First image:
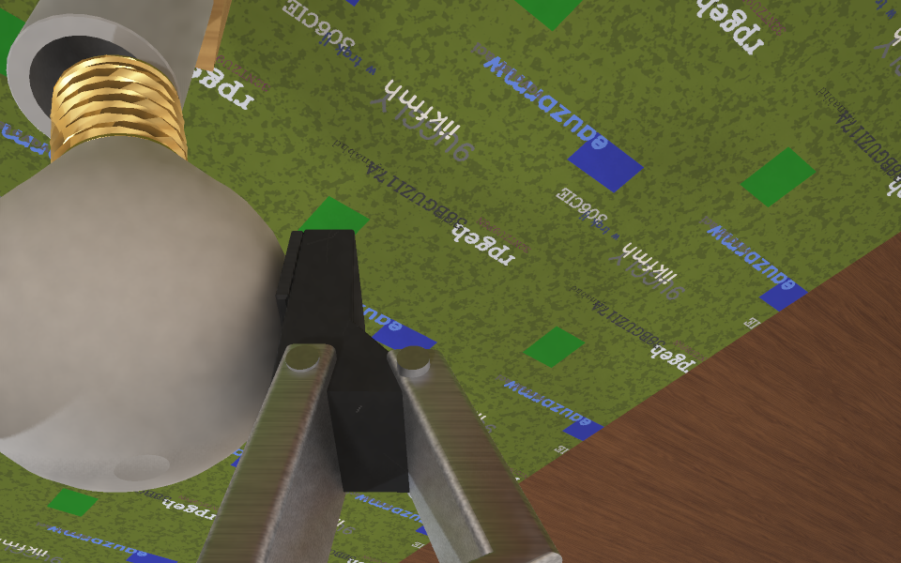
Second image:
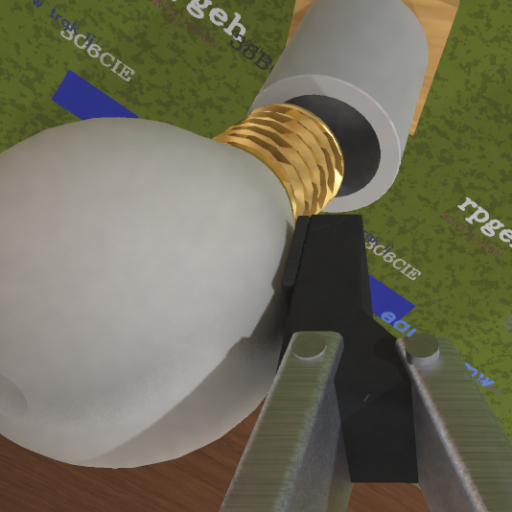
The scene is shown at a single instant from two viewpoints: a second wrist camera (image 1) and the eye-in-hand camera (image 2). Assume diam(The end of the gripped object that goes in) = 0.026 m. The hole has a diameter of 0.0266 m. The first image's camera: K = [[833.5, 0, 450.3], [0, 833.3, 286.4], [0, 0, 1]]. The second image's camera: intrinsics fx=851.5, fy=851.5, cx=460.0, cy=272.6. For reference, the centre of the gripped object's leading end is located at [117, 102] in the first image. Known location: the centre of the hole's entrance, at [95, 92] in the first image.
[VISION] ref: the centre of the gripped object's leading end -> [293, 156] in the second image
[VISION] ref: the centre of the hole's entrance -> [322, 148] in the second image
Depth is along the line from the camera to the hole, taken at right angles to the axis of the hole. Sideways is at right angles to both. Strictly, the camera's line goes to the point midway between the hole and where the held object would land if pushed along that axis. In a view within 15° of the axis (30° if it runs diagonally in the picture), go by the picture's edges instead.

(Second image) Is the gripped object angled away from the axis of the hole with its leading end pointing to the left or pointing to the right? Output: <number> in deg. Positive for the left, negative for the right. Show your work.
Leading end at [293, 156]
50 mm back along its center line: [161, 265]
If it were straight, that would be at [224, 304]
The difference has a component of 74.2 px to the left
At about 5.93 px/mm, that's 74.2 / 5.93 = 12.5 mm
Its tail end leans asin(12.5 / 50) = 14° that way, so its leading end points to the right
=> -14
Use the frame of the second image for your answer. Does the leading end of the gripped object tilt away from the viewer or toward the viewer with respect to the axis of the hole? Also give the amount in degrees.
2° away
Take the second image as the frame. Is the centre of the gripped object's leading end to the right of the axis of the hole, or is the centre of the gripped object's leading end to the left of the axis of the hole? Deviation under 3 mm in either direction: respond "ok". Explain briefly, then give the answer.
Leading end at [293, 156], hole at [322, 148]
Gap along the axis ≈ 4.1 mm
Pushed straight in, it lands at [298, 146]
Its miss has a component of 22.6 px to the left
Scale that way ≈ 4.55 px/mm
Offset = 22.6 / 4.55 = 5.0 mm
=> left
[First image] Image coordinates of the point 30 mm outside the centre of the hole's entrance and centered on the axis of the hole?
[58, 176]
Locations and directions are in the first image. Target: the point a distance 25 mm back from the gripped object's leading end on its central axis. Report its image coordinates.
[123, 183]
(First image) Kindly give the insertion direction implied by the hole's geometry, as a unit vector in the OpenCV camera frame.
[-0.07, -0.70, 0.71]
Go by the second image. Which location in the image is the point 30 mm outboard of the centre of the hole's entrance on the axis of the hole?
[289, 226]
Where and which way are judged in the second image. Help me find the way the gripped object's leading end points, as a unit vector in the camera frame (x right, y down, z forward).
[0.30, -0.49, 0.82]
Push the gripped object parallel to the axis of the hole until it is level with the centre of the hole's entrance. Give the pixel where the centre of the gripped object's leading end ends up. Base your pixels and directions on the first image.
[121, 91]
